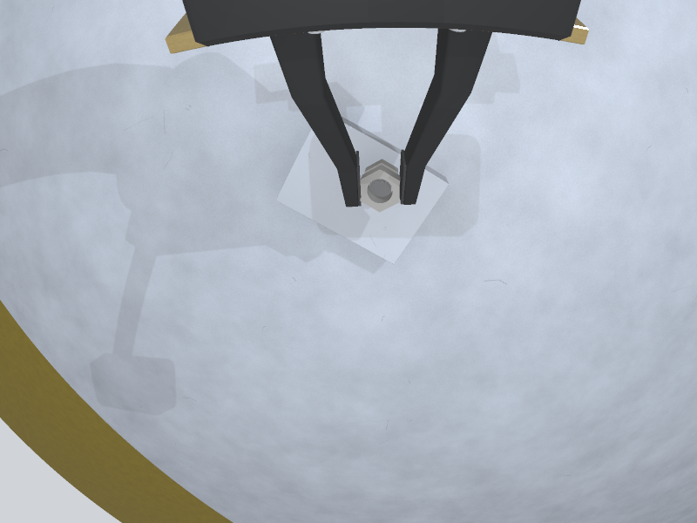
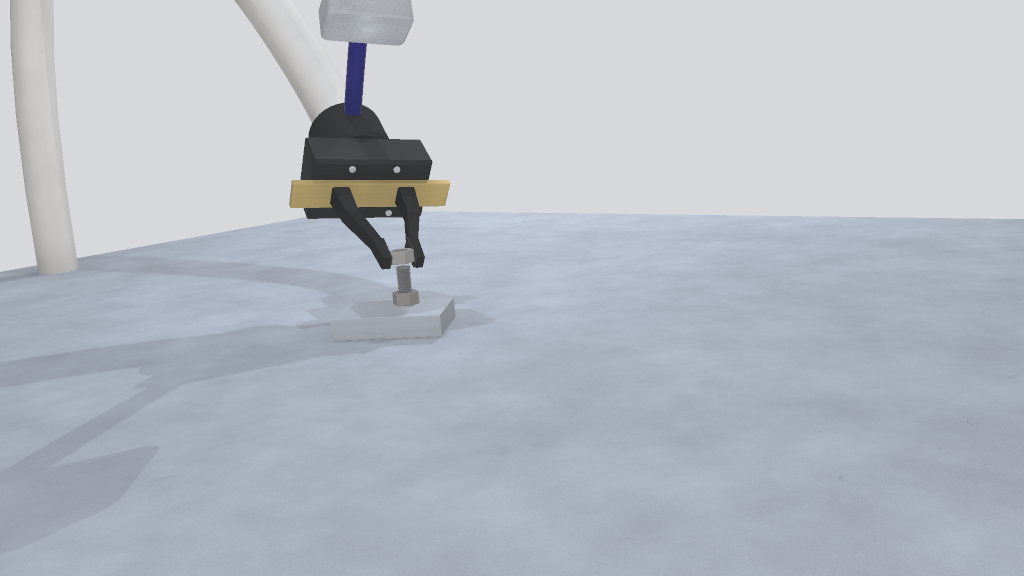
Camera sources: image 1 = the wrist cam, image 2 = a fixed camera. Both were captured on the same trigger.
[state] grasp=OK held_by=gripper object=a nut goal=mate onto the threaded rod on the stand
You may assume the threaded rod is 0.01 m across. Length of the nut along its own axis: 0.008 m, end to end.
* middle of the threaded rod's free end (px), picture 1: (380, 192)
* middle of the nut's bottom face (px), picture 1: (381, 185)
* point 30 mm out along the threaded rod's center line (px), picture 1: (376, 216)
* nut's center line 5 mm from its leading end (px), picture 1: (380, 188)
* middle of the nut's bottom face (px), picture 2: (401, 262)
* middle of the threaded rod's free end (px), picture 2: (402, 266)
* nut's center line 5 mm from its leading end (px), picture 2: (400, 255)
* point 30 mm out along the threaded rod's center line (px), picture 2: (398, 223)
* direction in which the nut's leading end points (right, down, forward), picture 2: [0.11, 0.97, 0.21]
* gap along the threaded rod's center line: 2 mm
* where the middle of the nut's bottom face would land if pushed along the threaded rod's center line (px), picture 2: (402, 265)
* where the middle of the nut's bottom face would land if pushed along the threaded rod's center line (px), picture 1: (381, 183)
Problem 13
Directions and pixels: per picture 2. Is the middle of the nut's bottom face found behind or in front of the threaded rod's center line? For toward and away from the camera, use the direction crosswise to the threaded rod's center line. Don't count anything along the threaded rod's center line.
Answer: behind
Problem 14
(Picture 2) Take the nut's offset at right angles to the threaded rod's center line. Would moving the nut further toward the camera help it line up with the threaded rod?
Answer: Yes
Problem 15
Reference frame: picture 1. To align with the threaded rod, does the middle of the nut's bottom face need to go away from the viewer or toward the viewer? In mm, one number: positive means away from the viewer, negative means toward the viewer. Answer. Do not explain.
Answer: 4
